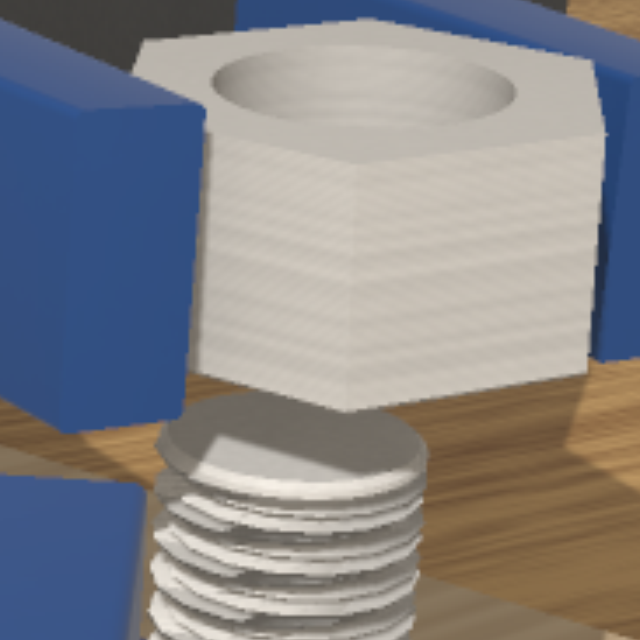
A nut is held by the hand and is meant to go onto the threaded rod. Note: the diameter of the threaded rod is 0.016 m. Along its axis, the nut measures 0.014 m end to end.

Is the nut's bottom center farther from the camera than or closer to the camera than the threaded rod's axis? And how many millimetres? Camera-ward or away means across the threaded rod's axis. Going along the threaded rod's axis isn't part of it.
Farther, 2.0 mm
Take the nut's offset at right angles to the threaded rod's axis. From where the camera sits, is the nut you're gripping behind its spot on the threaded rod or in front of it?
Behind
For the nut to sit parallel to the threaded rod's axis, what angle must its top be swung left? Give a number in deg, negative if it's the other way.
-2
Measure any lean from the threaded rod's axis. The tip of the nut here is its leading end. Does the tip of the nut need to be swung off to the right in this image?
No.
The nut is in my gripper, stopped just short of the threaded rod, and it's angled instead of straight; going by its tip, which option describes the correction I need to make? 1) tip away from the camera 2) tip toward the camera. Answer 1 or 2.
2
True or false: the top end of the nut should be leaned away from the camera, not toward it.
True
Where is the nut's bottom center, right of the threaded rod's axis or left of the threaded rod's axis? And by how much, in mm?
Right, 2.9 mm
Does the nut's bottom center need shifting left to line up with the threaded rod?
Yes
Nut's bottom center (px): (353, 318)
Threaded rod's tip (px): (294, 434)
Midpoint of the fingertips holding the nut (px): (414, 242)
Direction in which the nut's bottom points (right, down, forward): [-0.03, 0.92, 0.40]
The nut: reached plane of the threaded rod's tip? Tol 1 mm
No
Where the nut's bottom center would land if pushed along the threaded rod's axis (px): (345, 426)
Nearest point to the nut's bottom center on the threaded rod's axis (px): (301, 325)
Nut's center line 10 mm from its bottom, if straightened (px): (366, 147)
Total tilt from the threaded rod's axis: 3°
